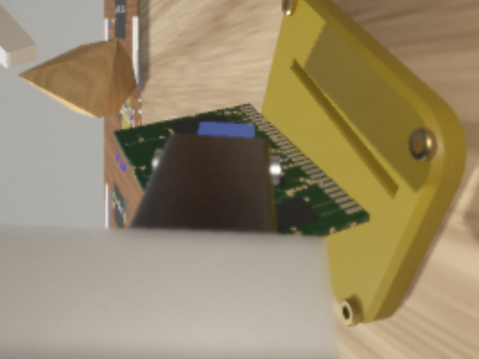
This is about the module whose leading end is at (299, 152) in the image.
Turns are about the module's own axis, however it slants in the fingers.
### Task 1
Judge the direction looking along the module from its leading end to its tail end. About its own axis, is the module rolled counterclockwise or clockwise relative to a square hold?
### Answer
Clockwise
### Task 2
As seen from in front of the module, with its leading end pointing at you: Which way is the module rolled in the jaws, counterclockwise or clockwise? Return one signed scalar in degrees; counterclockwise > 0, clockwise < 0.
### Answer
-8
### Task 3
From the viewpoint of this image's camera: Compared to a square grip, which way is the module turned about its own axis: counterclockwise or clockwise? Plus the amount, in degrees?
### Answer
Counterclockwise, 8°
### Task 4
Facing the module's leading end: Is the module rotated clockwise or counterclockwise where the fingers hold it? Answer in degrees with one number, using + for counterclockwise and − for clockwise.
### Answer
-8
